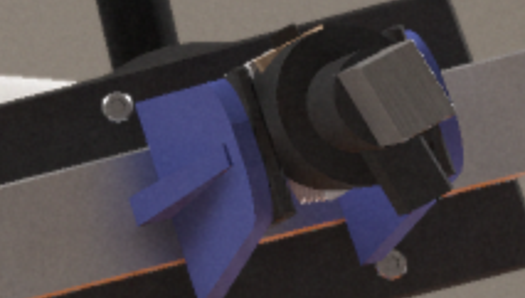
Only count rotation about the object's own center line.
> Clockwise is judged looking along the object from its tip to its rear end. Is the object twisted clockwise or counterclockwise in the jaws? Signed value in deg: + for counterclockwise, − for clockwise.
13.0
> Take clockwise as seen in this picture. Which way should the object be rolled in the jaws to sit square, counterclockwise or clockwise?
Clockwise
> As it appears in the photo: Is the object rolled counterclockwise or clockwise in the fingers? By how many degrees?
Counterclockwise, 13.0 deg
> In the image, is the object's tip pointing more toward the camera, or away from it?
Toward
